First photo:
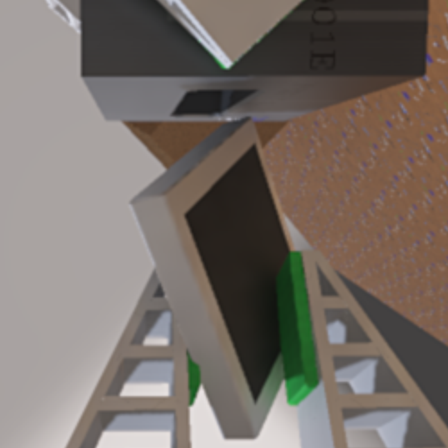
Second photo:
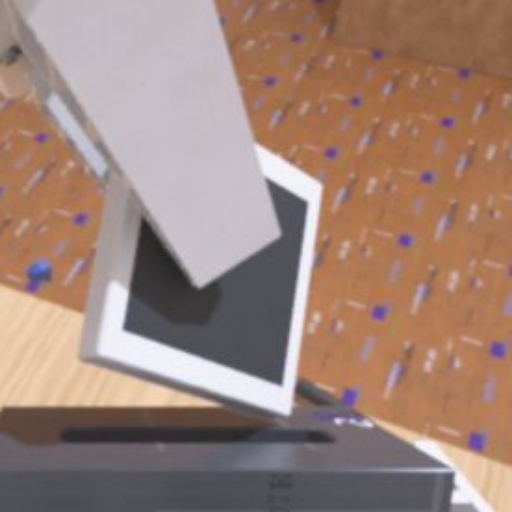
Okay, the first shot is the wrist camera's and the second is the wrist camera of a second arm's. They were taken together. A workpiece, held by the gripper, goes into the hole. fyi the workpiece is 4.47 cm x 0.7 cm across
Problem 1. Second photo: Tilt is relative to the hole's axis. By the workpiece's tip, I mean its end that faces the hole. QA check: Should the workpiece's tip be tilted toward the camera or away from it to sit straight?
The tip should be tilted 22° away from the camera.

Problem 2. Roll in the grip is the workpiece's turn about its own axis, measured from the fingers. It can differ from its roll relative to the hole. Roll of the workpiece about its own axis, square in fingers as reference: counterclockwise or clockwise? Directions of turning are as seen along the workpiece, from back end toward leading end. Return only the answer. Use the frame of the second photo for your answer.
counterclockwise

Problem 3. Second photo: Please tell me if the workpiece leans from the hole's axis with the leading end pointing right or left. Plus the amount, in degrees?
6° left

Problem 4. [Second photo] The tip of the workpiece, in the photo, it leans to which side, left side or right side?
left

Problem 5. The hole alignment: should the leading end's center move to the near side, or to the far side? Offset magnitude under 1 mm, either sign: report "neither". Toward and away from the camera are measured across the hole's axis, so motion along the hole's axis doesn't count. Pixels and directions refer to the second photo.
far side

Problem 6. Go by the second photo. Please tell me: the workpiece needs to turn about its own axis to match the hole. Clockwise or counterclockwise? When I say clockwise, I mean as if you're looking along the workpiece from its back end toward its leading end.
clockwise

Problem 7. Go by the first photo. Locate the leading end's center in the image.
(197, 152)

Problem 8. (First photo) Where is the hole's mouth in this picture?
(208, 106)

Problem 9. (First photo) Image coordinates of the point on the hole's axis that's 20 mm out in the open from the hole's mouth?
(208, 215)

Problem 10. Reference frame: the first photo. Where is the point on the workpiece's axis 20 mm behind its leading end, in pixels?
(232, 250)

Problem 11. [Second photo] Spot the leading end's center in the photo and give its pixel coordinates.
(190, 391)

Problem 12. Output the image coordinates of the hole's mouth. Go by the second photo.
(195, 434)

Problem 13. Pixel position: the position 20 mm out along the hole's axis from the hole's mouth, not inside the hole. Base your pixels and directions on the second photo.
(200, 323)

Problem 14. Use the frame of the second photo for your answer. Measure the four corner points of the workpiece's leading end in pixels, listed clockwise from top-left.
(77, 360), (98, 356), (288, 417), (263, 418)

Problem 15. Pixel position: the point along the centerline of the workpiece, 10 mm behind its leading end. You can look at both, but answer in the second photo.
(199, 336)

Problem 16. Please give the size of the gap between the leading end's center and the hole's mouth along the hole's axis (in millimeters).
8.4

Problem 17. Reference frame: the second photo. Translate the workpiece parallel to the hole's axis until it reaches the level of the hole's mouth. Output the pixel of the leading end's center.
(188, 437)

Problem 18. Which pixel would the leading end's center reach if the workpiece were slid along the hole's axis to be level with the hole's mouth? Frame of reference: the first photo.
(198, 105)

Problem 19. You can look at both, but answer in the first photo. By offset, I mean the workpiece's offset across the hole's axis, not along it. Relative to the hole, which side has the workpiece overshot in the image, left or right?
Left

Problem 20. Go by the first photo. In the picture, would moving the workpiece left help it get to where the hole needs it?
No
